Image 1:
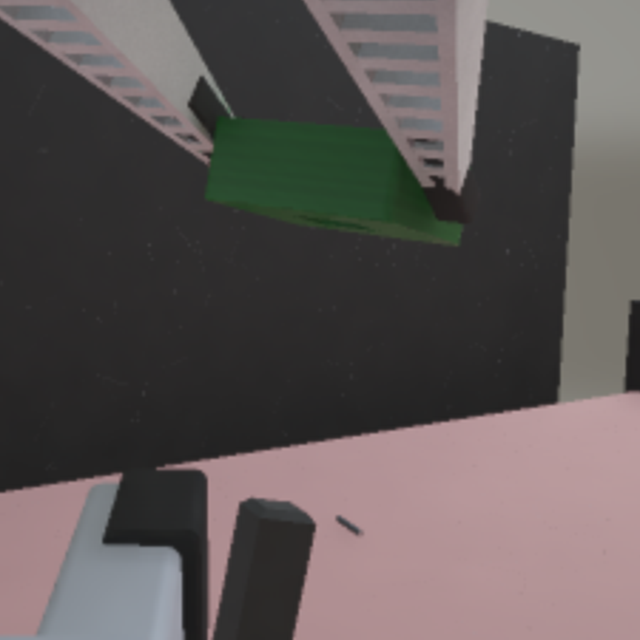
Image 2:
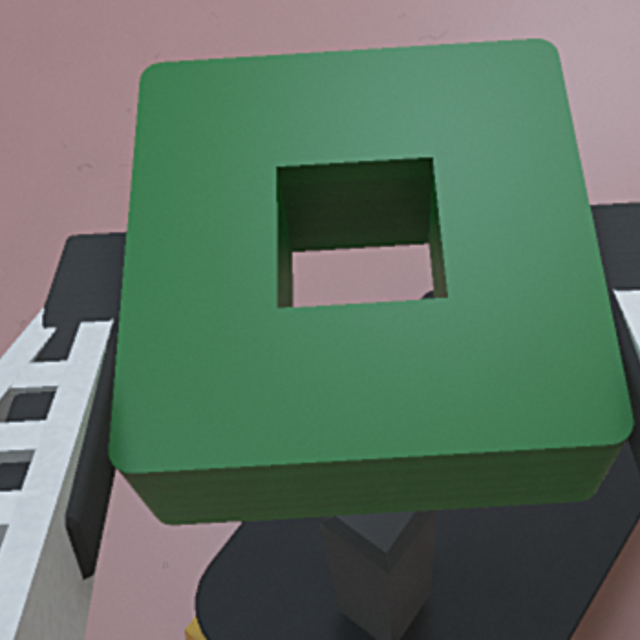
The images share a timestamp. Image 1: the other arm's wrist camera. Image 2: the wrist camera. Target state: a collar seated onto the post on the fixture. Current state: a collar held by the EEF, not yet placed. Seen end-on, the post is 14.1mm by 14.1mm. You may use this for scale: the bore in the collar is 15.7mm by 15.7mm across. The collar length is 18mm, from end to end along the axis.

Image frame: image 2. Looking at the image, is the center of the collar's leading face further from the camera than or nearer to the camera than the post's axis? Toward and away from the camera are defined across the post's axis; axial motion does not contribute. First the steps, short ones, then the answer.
Image 2: leading end at (364, 310), post at (378, 509)
Image 1: leading end at (336, 223), post at (279, 504)
Let g be the gap along the axis, d the offset away from image 2's camera, and s the offset to the right in image 2
s ≈ -0.3 mm
In image 2 it looks 21.2 mm out along the axis: 0.31 g + 0.95 d = 21.2
In image 1 it looks 65.2 mm out along the axis: 0.98 g + 0.16 d - 0.08 s = 65.2
Solving: g = 66.4 mm, d = 0.6 mm
=> further
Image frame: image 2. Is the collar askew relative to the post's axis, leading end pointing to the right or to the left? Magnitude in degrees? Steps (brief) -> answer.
Leading end at (364, 310)
10 mm back along its center line: (361, 267)
If it were straight, that would be at (361, 263)
The difference has a component of 0.3 px to the left
At about 9.74 px/mm, that's 0.3 / 9.74 = 0.0 mm
Its back end leans asin(0.0 / 10) = 0° that way
=> 0°
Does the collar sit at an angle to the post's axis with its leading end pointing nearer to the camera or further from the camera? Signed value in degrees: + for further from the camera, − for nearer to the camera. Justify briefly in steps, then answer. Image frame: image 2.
If it were straight, the collar would be seen about 29° from end-on
It's seen about 26° from end-on
Its back end leans 29 - 26 = 3° nearer to the camera, so its leading end points further from the camera
=> 3
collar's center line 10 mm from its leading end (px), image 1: (343, 179)
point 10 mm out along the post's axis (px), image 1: (287, 463)
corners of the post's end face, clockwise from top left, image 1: (251, 497), (290, 502), (307, 512), (266, 508)
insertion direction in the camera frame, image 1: [-0.19, 0.98, 0.08]
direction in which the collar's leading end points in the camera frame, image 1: [-0.16, 0.98, 0.13]
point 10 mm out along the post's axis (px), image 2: (377, 489)
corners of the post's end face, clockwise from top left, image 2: (372, 468), (421, 502), (386, 553), (336, 516)
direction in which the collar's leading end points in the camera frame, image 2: [0.04, 0.53, 0.85]
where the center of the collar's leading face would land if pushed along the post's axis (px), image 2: (376, 504)
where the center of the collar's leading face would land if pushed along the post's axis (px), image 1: (279, 504)
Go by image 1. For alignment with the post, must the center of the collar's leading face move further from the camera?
no
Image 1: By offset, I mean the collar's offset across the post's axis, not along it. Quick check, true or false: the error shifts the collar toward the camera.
False
